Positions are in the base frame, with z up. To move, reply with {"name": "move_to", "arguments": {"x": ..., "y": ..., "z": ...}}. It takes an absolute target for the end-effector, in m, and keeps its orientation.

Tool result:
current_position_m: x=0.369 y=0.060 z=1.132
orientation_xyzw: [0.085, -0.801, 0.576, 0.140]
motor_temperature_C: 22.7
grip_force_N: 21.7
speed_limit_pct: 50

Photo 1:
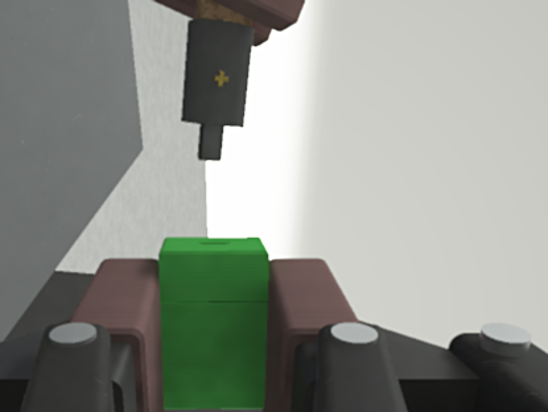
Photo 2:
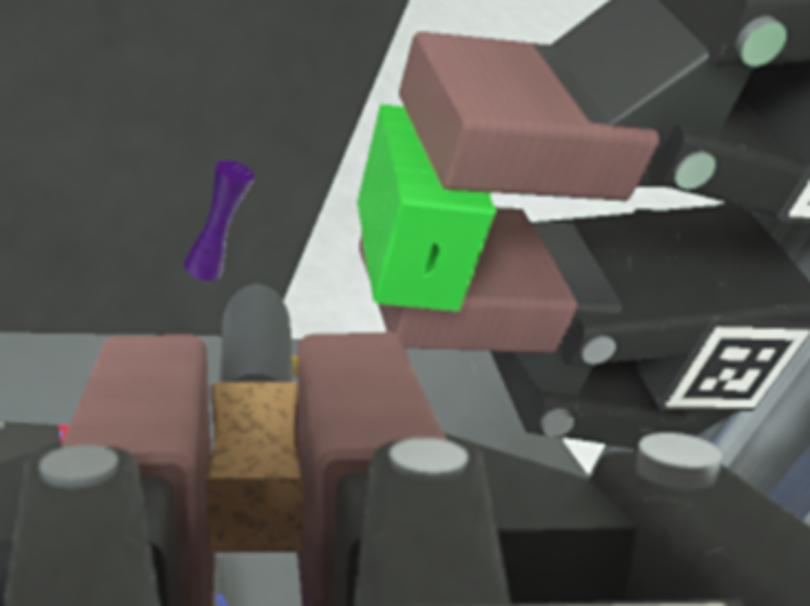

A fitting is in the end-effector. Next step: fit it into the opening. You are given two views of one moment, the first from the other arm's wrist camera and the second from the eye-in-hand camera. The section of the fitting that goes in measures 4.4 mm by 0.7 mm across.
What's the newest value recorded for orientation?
[0.085, -0.801, 0.576, 0.140]
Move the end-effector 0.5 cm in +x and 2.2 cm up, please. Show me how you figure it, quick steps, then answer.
Now at x=0.369 y=0.060 z=1.132
Move by x=0.005 y=0.000 z=0.022
x: 0.369 + 0.005 = 0.374
y: 0.060 + 0.000 = 0.060
z: 1.132 + 0.022 = 1.154
Final answer: {"name": "move_to", "arguments": {"x": 0.374, "y": 0.060, "z": 1.154}}
